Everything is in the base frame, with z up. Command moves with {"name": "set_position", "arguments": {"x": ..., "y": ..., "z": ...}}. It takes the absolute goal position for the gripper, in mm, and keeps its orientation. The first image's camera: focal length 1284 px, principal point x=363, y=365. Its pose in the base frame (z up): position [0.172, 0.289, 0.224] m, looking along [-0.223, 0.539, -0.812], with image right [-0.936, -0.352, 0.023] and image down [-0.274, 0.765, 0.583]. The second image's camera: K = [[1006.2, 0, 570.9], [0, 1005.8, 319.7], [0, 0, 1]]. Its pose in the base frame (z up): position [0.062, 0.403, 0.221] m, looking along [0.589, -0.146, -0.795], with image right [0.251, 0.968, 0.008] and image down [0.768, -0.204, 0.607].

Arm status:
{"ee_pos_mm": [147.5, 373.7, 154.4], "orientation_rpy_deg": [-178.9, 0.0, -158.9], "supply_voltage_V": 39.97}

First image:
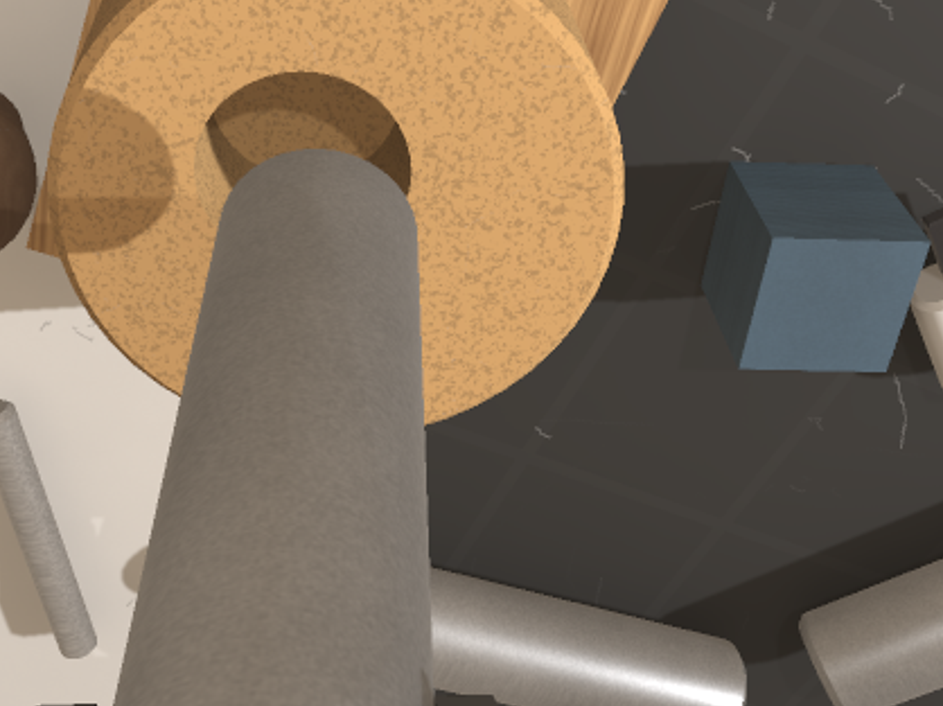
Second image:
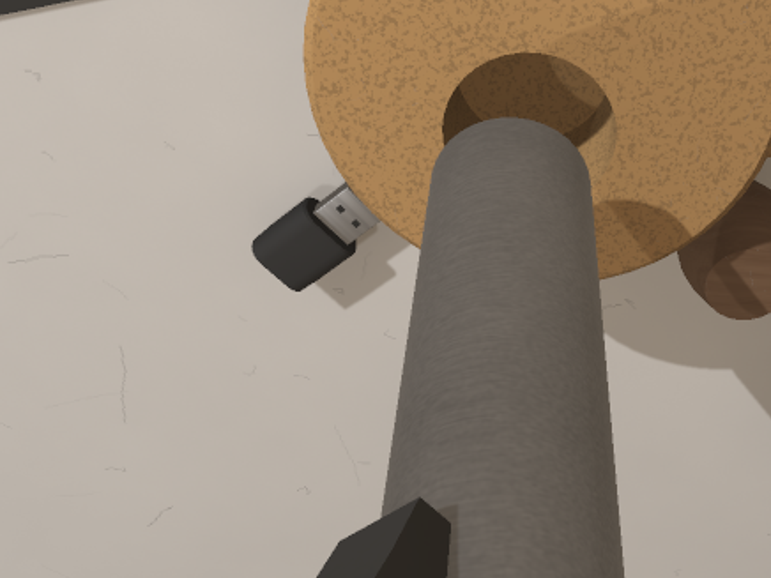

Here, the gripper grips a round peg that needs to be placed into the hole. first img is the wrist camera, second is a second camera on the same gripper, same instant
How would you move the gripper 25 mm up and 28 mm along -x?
{"name": "set_position", "arguments": {"x": 119.5, "y": 373.7, "z": 179.4}}

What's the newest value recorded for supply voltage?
39.97 V
